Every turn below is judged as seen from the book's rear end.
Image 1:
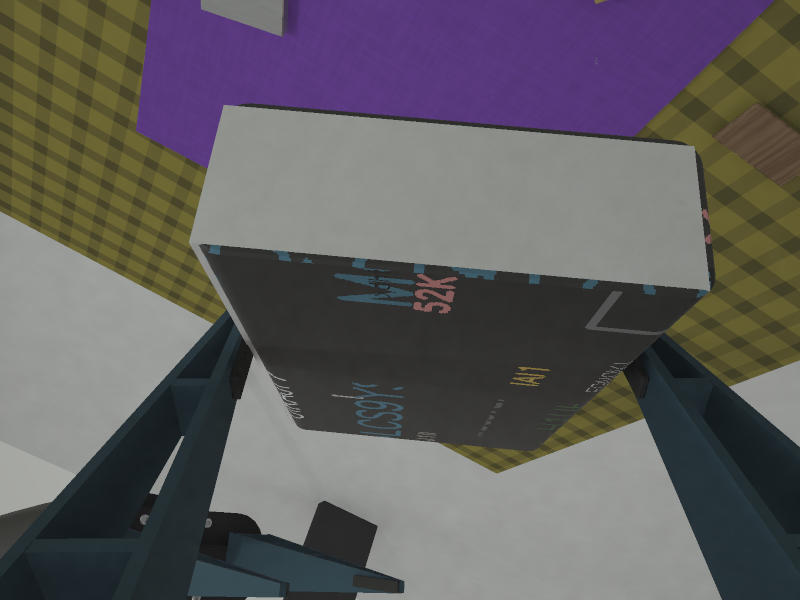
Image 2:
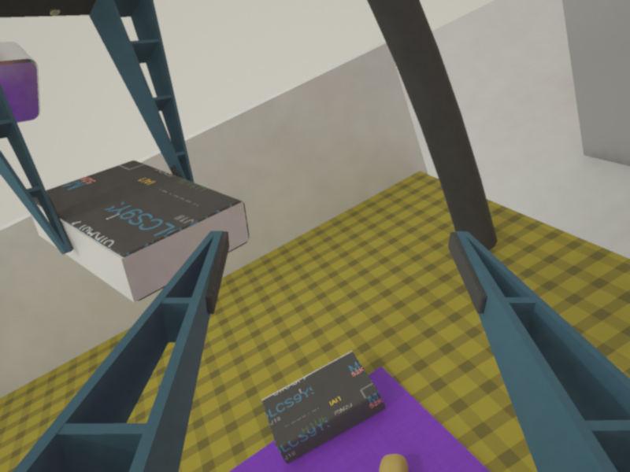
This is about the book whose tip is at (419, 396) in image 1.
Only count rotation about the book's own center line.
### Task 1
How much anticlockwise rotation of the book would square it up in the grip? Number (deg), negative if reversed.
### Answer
6

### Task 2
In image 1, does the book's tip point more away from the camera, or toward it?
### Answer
Away

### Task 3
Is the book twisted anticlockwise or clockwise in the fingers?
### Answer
Clockwise
